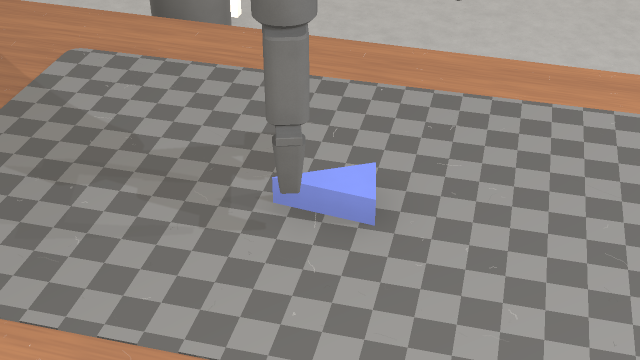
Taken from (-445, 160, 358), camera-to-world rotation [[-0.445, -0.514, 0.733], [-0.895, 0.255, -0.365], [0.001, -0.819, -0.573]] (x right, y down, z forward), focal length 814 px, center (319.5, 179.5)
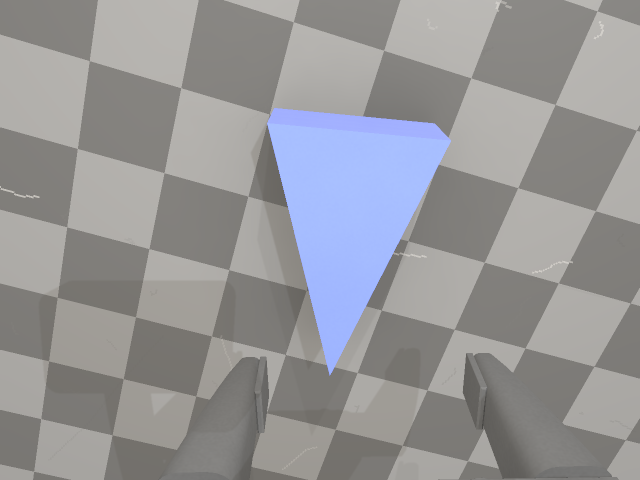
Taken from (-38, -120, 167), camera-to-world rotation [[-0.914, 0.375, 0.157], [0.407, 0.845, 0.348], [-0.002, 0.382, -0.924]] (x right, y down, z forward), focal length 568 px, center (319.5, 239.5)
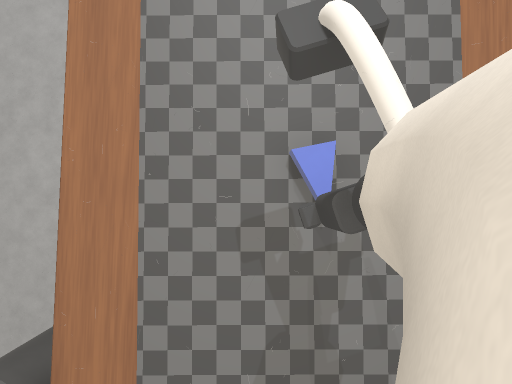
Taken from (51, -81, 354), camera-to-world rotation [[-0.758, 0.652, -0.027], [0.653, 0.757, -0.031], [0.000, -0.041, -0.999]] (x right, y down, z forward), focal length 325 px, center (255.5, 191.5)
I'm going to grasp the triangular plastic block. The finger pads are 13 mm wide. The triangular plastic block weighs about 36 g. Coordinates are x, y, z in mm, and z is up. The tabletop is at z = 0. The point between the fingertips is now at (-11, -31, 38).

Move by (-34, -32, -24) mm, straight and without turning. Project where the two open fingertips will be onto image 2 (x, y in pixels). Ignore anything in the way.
(333, 197) and (522, 193)

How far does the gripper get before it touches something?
About 34 mm
